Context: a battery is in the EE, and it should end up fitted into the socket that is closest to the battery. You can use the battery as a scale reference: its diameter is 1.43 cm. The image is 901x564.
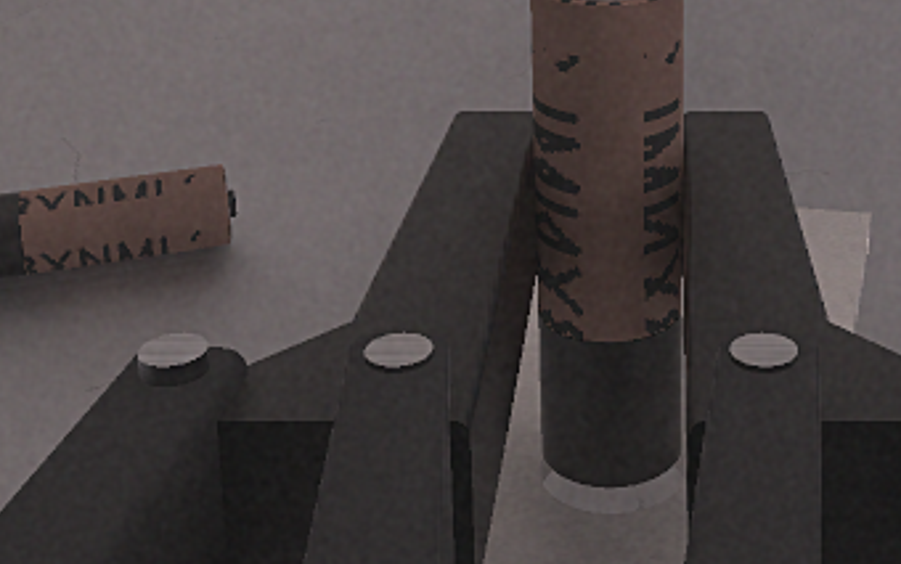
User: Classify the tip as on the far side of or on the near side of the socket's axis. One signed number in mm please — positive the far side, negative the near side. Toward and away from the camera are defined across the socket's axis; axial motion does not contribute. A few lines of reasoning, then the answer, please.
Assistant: Tip at (612, 448), socket at (613, 467)
Gap along the axis ≈ 1.4 mm
Pushed straight in, it lands at (612, 461)
Its miss has a component of 6.7 px to the far side
Scale that way ≈ 5.79 px/mm
Offset = 6.7 / 5.79 = 1.2 mm
So: 1.2

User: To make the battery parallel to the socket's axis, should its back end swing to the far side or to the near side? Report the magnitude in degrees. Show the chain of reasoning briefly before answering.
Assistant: If it were straight, the battery would be seen about 57° from end-on
It's seen about 57° from end-on
Its back end leans 57 - 57 = 0°
So: 0°

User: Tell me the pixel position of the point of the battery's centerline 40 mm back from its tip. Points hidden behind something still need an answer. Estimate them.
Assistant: (607, 78)

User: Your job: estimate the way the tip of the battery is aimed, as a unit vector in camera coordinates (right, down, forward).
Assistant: [0.00, 0.96, 0.27]

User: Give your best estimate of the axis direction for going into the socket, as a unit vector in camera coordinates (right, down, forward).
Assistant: [0.00, 0.96, 0.27]

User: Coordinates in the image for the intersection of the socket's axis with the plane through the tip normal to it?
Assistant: (613, 455)
